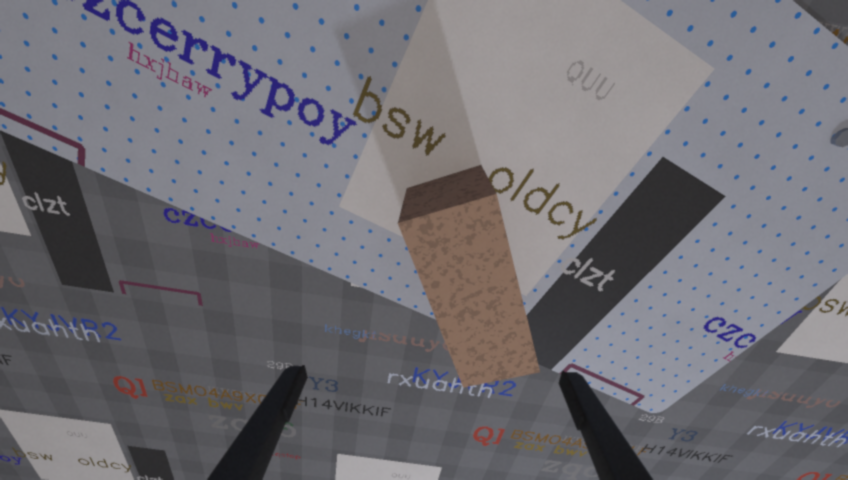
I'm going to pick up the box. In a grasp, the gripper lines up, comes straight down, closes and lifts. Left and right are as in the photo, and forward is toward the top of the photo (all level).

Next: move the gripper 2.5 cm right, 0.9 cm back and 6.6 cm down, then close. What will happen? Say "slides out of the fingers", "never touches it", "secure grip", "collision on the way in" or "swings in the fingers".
secure grip

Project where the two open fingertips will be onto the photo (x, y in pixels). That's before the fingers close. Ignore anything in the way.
[403, 280] and [561, 282]

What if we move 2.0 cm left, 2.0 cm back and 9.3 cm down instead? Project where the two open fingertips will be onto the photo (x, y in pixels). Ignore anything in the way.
[334, 269] and [466, 270]

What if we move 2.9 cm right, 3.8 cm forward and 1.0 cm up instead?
[385, 294] and [732, 299]
